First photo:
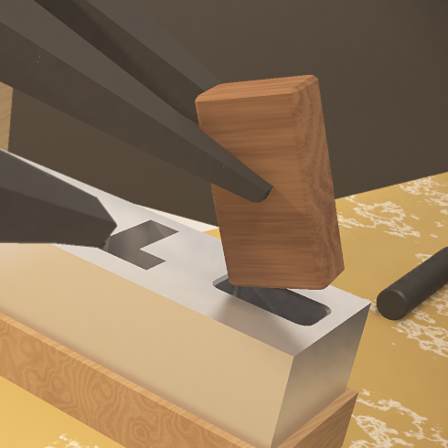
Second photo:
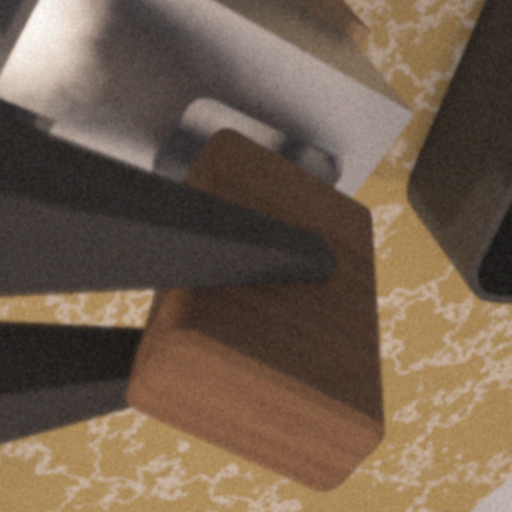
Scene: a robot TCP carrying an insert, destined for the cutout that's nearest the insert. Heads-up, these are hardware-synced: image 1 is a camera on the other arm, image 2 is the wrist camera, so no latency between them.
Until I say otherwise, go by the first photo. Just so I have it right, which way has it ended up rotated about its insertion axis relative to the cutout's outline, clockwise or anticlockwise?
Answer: Anticlockwise

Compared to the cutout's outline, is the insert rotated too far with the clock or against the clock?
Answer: against

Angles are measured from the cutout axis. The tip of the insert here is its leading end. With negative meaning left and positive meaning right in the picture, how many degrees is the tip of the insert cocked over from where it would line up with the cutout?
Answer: 21°

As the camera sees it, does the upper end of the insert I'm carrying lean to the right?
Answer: No

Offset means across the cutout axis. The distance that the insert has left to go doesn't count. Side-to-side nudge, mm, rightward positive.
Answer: -3 mm

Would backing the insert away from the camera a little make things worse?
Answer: No

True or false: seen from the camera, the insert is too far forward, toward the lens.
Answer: True

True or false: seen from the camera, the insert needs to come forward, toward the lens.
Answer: False
